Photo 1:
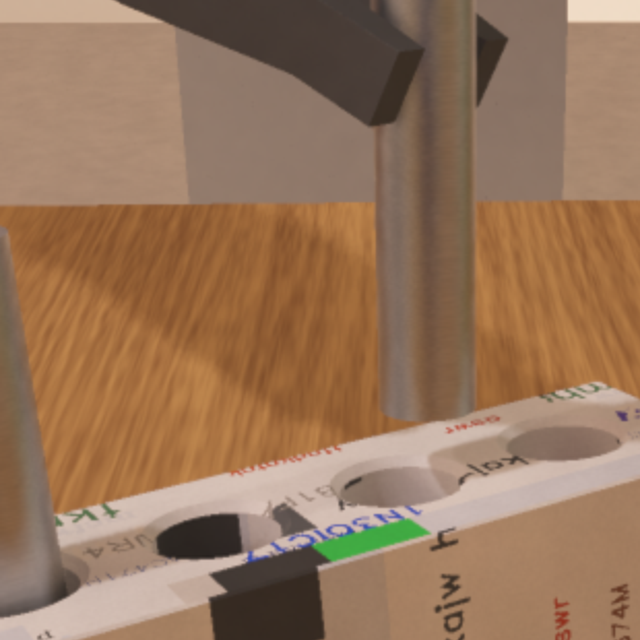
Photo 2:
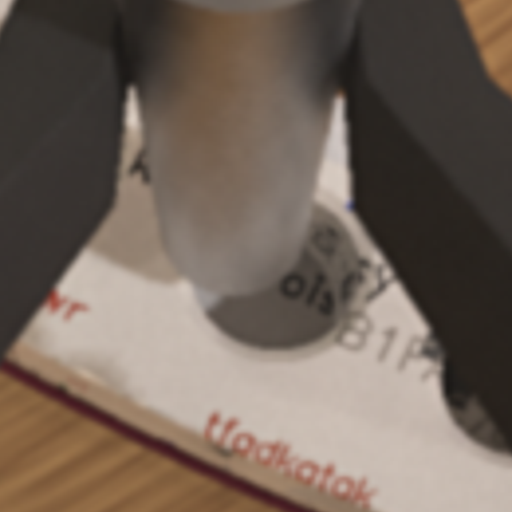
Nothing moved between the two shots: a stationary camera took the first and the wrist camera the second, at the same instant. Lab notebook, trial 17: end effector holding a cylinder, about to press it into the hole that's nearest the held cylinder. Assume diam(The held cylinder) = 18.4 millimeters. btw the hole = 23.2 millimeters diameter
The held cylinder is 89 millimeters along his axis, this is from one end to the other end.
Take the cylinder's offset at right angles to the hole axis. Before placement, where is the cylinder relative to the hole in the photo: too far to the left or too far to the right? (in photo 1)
It's too far to the right.
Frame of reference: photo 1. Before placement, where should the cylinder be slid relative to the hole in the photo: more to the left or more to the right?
It should be slid more to the left.
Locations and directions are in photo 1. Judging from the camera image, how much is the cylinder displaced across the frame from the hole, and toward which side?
6.3 mm toward the right
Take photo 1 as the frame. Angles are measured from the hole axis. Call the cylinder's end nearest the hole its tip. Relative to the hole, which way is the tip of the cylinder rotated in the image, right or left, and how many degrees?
Left, 3 degrees
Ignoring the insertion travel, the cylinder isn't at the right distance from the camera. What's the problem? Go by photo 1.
It's too far from the camera.
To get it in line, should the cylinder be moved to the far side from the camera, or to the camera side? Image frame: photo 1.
To the camera side, 3.6 mm.
